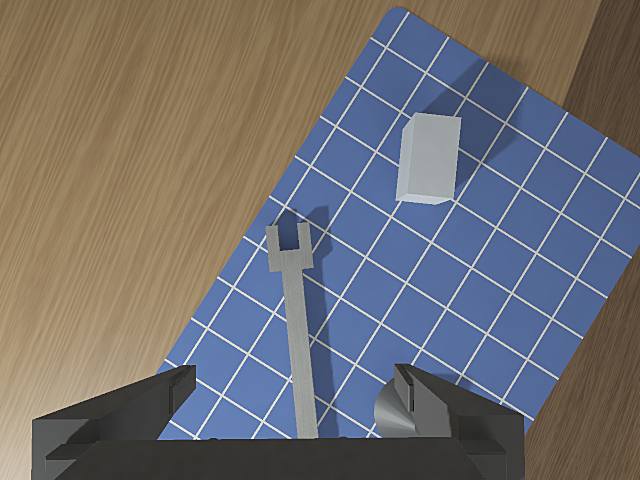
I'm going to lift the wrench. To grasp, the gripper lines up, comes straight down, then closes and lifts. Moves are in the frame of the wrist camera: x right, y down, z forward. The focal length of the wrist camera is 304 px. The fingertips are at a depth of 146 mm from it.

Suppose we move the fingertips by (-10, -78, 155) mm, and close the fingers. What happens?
It swings in the fingers, since they grip too far from its center of mass.

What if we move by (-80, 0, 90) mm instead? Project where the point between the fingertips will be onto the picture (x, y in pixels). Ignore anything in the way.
(202, 324)

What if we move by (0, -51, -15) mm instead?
(292, 272)

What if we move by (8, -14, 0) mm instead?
(311, 346)

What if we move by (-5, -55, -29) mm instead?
(277, 266)
